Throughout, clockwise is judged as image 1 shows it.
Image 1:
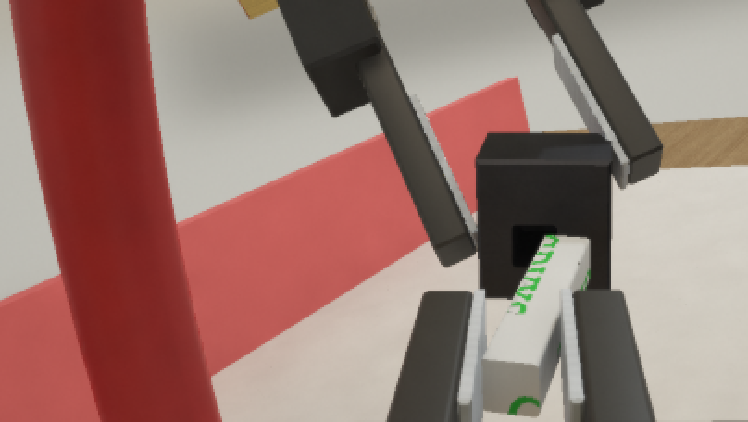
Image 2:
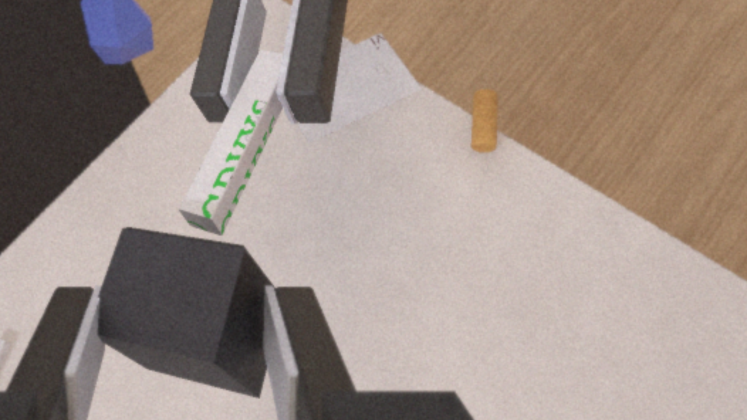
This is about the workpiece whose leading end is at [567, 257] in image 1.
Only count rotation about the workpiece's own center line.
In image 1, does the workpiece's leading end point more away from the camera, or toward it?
away
